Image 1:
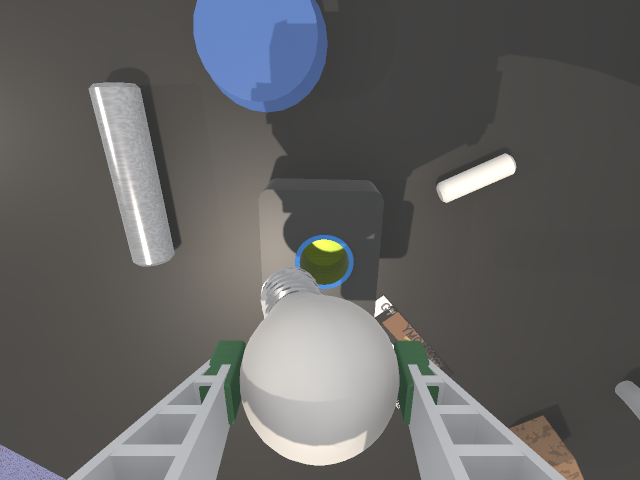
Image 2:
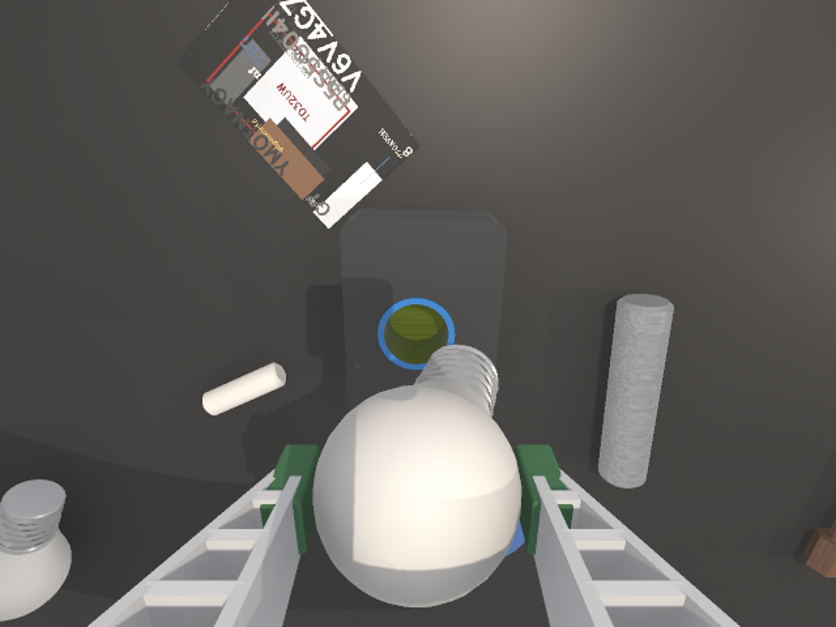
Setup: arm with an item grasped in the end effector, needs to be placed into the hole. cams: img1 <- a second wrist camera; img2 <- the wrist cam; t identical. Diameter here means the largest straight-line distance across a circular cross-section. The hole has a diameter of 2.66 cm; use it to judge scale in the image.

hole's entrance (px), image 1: (324, 262)
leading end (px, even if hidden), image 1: (288, 292)
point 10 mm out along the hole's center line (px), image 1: (324, 270)
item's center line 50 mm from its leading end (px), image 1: (315, 362)
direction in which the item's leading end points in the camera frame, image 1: [-0.26, -0.33, 0.91]
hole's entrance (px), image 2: (416, 335)
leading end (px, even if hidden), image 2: (461, 377)
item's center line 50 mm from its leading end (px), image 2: (423, 473)
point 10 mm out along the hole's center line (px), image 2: (416, 344)
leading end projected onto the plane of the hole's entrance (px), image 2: (454, 337)
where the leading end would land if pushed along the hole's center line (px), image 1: (295, 261)

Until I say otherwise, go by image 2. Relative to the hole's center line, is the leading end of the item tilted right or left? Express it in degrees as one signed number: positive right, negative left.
15

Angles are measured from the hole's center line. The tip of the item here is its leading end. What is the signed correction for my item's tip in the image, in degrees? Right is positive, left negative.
-15°

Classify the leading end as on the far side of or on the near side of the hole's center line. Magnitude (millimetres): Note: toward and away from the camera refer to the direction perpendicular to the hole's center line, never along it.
far side, 2 mm

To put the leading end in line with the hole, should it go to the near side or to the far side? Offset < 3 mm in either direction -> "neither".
neither

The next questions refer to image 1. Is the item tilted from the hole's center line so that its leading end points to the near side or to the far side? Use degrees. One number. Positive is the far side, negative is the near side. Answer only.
2

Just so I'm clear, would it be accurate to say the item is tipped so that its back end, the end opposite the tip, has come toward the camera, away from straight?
Yes

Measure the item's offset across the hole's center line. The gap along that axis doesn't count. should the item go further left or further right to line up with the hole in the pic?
further right

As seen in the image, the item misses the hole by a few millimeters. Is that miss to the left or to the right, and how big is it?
To the left, 16 mm
